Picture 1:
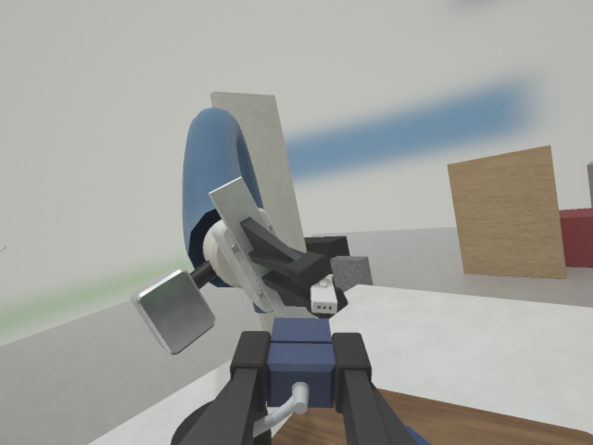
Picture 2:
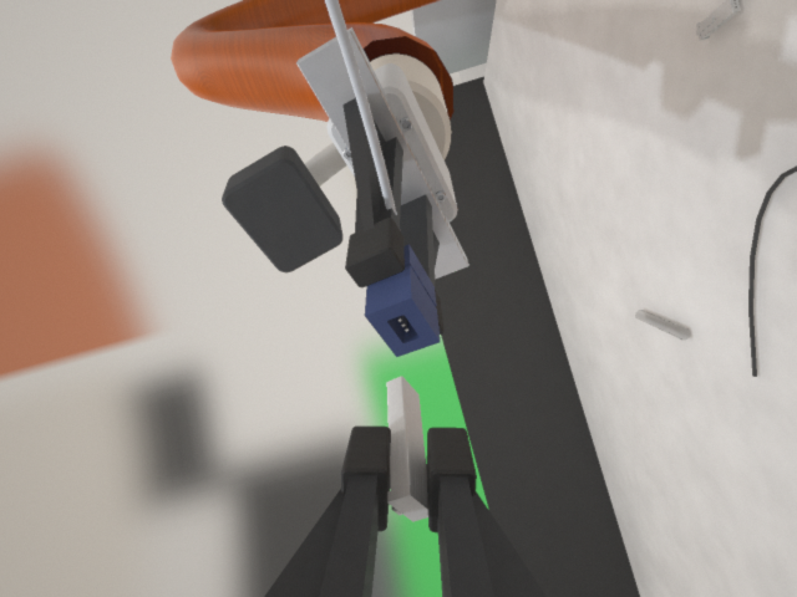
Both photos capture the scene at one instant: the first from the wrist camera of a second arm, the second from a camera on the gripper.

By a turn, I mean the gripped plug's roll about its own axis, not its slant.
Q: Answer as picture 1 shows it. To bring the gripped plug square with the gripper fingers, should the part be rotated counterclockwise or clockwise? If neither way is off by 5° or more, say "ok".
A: counterclockwise

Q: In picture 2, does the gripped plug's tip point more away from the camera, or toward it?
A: away

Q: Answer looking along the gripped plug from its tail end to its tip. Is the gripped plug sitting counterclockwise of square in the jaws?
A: yes
